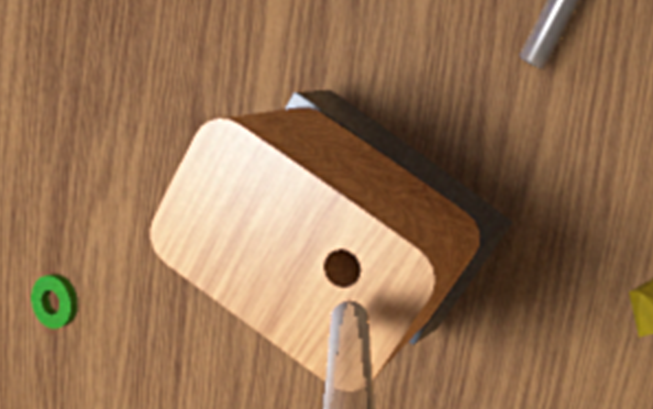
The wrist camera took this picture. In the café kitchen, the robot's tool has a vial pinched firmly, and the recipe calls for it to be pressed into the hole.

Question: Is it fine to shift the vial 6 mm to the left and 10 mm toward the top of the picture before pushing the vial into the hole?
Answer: No. Swing the vial's rear end 19.6 deg to the left, pivoting on its tip. Then make that move, and push it straight in.
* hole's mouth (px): (342, 268)
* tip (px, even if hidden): (349, 317)
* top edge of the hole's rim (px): (342, 248)
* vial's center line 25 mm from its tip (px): (349, 347)
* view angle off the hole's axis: 24.1 deg
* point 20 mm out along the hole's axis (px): (313, 287)
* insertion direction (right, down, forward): [0.34, -0.37, 0.87]
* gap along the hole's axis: 10 mm
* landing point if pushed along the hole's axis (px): (362, 307)
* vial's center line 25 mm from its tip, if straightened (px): (311, 348)
